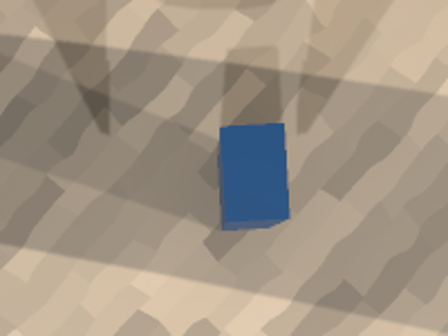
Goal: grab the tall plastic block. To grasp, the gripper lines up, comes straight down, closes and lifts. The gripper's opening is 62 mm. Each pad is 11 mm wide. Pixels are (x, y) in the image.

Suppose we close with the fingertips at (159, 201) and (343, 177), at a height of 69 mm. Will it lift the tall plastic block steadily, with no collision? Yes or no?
Yes
